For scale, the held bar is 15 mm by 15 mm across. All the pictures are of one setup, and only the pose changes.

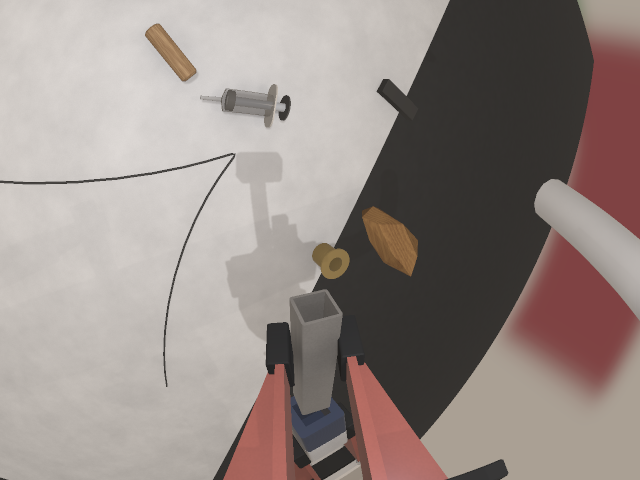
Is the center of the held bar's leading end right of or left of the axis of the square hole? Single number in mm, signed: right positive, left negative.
+1.5

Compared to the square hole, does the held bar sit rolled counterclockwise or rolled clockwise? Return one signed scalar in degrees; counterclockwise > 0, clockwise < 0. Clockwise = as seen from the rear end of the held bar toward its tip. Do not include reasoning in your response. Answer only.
-10

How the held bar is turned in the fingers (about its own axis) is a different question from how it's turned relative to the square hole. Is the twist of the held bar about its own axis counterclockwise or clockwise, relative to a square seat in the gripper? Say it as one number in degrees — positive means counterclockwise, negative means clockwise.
+17

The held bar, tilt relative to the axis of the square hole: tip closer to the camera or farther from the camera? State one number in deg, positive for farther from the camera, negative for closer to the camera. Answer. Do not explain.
+4

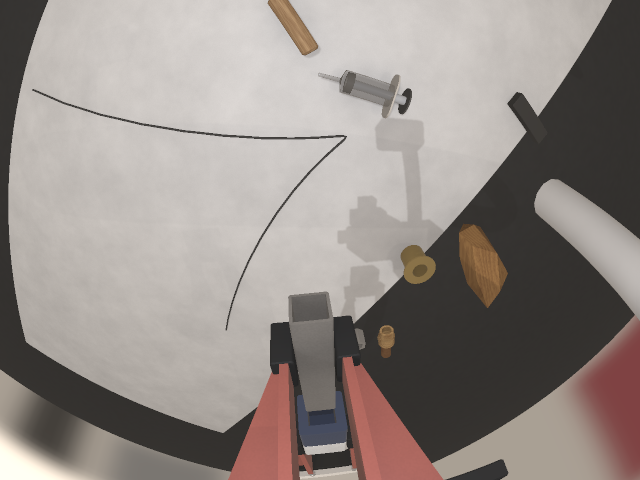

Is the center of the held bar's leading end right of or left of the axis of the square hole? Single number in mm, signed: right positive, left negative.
0.0

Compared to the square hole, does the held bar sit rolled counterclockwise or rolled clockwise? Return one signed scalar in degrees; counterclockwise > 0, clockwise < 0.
0

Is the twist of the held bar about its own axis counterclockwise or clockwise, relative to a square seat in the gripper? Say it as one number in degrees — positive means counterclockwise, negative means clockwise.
0

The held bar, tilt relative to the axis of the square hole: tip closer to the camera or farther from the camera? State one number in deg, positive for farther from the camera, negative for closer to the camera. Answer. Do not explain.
0

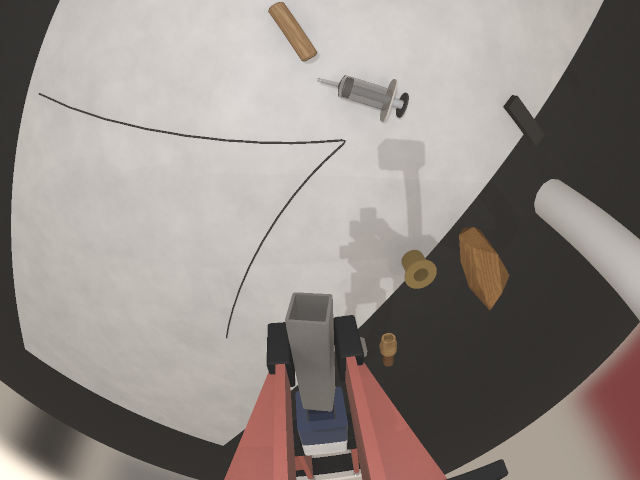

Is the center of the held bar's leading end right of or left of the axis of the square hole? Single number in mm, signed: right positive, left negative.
0.0

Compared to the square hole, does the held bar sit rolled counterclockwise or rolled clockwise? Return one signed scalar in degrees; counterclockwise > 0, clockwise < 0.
-13

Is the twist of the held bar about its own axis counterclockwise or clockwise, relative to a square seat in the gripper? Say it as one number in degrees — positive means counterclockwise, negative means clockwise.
-13

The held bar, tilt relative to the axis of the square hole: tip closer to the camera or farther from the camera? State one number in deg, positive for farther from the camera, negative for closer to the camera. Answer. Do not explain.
+3
